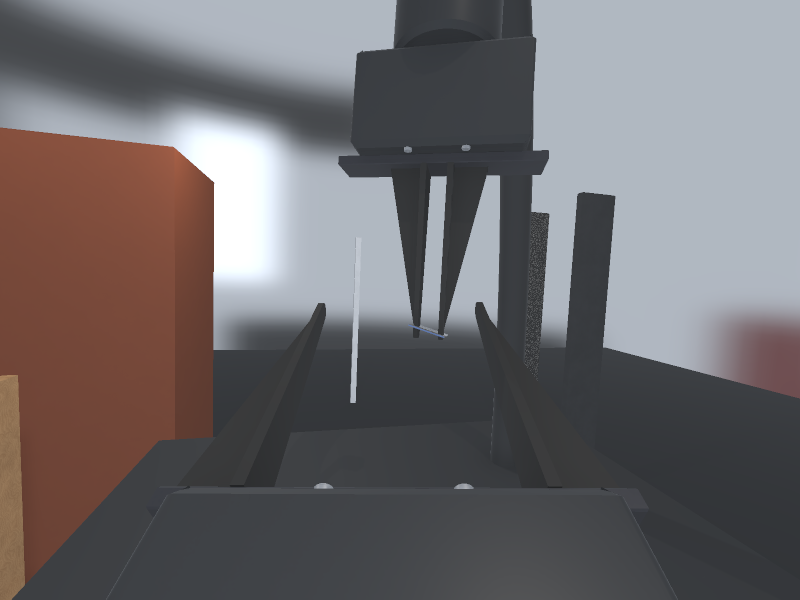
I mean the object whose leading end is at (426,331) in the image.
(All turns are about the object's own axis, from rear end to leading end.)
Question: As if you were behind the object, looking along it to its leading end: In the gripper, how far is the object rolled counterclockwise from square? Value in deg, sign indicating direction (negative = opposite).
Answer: +14.9
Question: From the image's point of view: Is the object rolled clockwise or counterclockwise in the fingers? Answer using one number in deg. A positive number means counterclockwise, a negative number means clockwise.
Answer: -14.9
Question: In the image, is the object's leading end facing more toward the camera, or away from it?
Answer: Toward
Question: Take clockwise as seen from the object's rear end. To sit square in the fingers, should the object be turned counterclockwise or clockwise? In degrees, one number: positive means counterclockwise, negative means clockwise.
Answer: -14.9
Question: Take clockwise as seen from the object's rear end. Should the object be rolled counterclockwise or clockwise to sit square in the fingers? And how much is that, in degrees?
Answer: 14.9 degrees clockwise
